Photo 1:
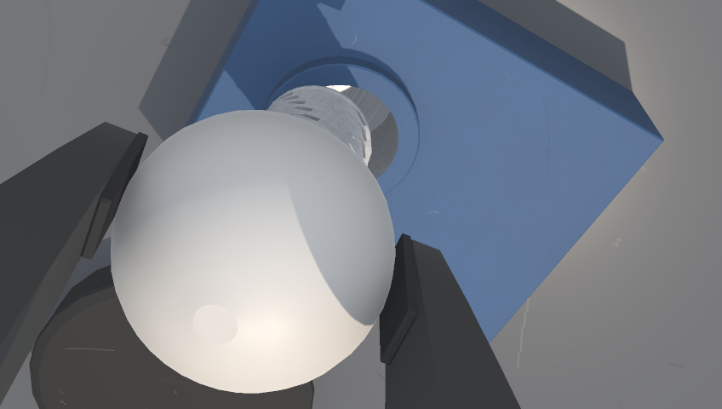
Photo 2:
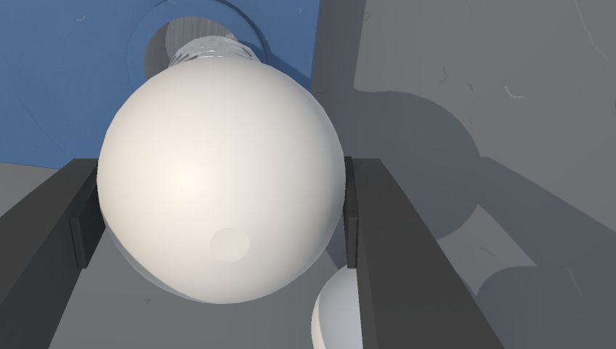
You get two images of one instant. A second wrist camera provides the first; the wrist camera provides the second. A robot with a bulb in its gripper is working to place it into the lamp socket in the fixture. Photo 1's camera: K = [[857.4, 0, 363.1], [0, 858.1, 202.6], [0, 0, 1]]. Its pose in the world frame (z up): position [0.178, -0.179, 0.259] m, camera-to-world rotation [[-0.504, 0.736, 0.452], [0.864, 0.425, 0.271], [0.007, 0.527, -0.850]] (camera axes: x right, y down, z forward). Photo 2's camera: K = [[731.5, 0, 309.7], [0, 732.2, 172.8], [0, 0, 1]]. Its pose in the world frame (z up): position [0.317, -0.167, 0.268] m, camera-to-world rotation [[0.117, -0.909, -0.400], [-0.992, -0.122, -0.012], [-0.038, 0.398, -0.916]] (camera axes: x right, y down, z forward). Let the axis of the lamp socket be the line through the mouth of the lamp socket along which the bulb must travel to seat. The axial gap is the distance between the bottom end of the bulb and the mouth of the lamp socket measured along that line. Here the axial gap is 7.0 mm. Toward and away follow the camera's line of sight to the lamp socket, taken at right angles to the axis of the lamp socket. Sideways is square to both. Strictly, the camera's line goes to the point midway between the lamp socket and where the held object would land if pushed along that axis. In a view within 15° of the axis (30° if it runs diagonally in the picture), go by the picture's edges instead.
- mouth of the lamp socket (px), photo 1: [339, 139]
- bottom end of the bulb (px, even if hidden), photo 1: [316, 138]
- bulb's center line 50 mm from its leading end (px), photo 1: [263, 236]
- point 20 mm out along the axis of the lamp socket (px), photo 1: [338, 182]
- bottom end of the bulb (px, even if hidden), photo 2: [215, 82]
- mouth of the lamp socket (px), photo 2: [195, 68]
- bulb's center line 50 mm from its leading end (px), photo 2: [222, 168]
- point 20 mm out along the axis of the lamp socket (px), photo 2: [180, 90]
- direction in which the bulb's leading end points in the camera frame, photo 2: [-0.15, -0.45, 0.88]
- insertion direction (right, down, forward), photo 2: [0.04, -0.40, 0.92]
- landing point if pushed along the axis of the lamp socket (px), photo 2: [219, 74]
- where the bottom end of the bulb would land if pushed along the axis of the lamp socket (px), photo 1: [318, 124]

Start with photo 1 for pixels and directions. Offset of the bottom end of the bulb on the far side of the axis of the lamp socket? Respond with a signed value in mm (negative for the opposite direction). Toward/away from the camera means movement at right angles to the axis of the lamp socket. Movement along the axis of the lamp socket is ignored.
-3.6

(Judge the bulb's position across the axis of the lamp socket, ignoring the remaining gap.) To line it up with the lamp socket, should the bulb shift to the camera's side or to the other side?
the other side

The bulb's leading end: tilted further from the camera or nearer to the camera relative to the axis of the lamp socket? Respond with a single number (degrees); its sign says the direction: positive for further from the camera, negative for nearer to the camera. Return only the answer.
7

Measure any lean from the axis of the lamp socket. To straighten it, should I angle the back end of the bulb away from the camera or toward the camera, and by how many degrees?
Away from the camera, 7 degrees
